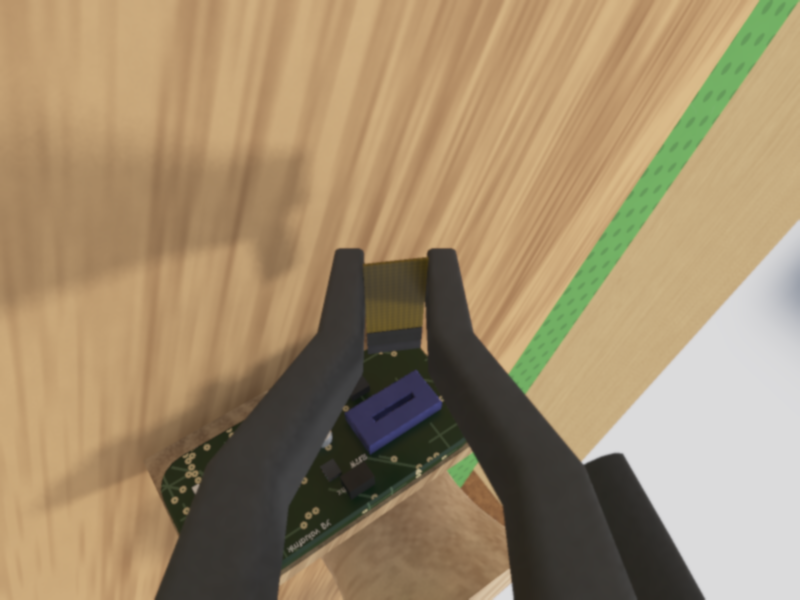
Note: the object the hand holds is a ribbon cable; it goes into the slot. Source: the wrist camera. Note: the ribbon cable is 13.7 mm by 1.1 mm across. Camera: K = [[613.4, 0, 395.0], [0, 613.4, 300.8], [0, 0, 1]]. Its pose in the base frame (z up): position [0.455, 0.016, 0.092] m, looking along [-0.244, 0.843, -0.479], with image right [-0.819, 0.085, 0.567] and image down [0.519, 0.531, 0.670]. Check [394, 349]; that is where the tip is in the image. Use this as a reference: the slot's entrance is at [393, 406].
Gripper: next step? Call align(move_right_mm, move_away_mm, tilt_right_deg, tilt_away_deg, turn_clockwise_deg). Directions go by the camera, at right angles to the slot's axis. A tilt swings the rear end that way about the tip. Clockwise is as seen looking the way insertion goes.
align(0.0, 0.0, 0, 2, -26)
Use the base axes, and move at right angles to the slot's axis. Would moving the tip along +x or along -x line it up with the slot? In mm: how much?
0 mm
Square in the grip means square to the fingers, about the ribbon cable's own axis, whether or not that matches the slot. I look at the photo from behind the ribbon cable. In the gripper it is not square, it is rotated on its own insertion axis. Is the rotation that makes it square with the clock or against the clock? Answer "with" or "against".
with
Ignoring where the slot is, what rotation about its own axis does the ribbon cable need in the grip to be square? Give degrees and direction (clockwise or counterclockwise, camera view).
8° clockwise
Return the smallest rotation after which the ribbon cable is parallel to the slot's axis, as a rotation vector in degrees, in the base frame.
[1, 0, -1]
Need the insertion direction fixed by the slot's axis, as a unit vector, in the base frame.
[0.11, 0.99, 0.00]
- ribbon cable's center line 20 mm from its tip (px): [395, 305]
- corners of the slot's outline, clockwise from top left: [371, 416], [411, 392], [414, 396], [375, 421]
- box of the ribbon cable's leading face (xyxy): [367, 343, 420, 354]
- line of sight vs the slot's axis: 26 deg
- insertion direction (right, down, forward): [-0.01, 0.59, 0.81]
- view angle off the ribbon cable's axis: 30 deg
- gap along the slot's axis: 33 mm
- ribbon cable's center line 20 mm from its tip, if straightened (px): [394, 303]
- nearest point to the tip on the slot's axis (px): [394, 349]
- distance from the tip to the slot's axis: 0 mm
